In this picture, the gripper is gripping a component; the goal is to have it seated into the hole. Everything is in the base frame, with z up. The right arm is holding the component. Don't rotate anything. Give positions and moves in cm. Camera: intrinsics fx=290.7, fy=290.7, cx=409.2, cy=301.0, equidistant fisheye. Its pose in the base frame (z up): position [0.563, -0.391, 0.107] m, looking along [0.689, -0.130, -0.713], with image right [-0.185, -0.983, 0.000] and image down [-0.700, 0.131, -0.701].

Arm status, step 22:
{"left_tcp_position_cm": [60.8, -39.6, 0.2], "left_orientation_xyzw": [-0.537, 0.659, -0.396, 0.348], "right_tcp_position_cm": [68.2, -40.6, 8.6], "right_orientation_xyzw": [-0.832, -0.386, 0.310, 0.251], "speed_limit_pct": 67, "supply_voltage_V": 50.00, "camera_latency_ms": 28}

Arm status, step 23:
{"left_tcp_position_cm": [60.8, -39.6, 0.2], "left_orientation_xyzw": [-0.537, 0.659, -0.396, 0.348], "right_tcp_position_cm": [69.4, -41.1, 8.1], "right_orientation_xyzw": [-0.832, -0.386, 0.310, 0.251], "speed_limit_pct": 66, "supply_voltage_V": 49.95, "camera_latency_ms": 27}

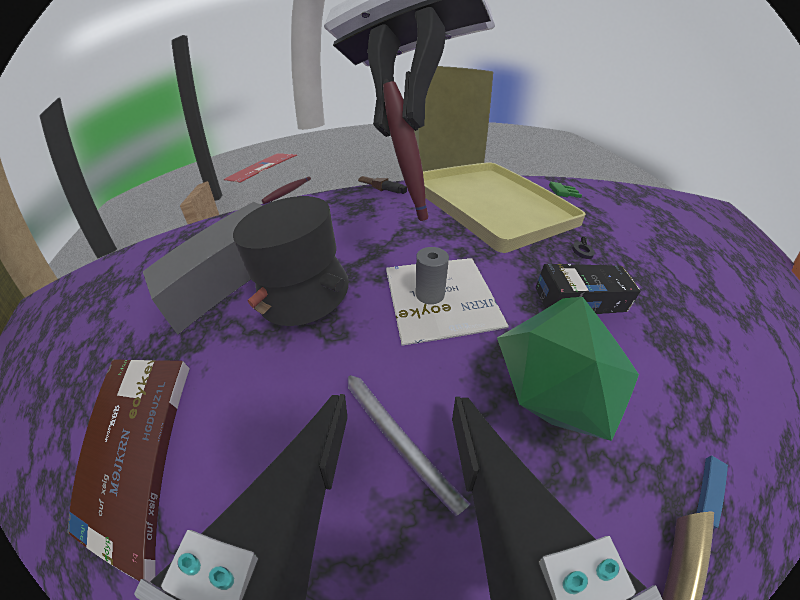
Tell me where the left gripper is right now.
[60.8, -39.6, 0.2]
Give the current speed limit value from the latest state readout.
66%
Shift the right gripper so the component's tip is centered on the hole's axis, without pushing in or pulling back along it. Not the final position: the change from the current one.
[0.0, -0.6, 0.0]
